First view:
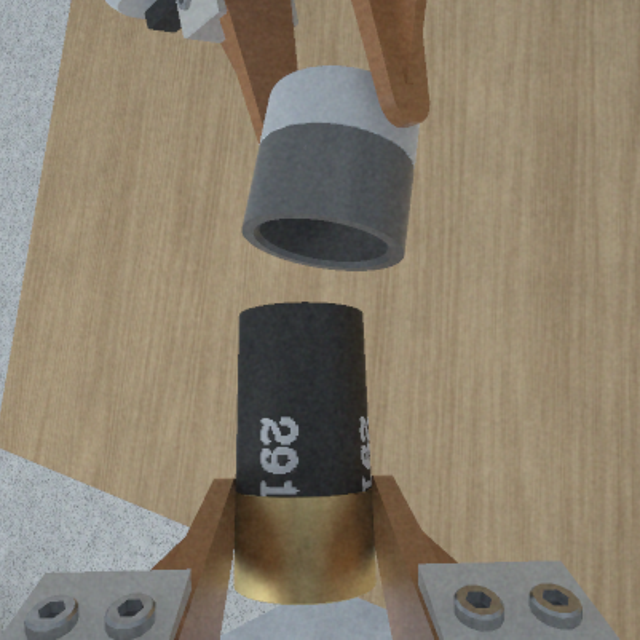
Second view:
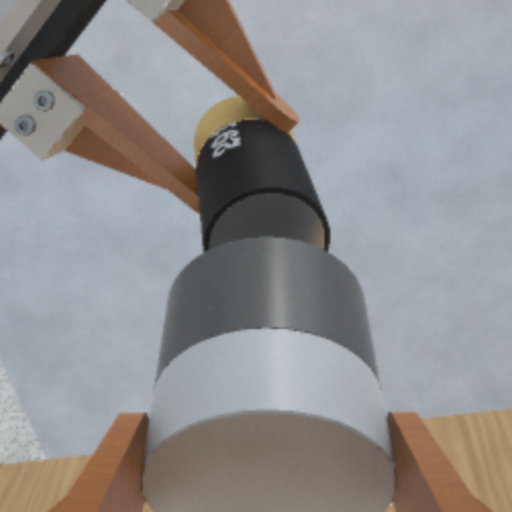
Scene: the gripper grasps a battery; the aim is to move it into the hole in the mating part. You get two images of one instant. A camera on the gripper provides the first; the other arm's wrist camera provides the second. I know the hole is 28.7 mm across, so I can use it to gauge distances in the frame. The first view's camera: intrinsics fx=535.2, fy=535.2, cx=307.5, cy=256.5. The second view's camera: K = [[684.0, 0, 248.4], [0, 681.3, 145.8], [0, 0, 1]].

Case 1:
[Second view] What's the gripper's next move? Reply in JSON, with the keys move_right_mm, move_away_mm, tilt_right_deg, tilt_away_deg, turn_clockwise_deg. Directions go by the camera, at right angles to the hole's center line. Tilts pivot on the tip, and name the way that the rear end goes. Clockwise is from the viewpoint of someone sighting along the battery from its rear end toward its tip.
{"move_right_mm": -0.5, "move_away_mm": 2.3, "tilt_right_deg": 7, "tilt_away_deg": -8, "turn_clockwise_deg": 0}
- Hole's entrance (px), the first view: (322, 245)
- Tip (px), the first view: (301, 314)
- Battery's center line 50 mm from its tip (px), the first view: (305, 583)
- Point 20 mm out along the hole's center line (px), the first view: (307, 334)
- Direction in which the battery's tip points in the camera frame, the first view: [-0.02, -0.95, 0.30]
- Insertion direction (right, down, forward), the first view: [0.16, -0.94, 0.29]
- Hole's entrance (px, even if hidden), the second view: (266, 312)
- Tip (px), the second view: (267, 244)
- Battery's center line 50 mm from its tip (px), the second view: (242, 140)
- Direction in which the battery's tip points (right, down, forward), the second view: [0.11, 0.43, -0.90]
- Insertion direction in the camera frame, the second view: [-0.01, 0.55, -0.84]
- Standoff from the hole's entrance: 16.1 mm
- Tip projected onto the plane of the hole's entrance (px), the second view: (268, 303)
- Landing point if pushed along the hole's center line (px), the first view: (313, 242)
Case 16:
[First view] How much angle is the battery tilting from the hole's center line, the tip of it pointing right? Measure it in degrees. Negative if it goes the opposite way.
-10
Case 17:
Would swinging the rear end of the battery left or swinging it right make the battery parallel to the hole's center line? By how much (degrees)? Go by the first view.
Left, 10 degrees
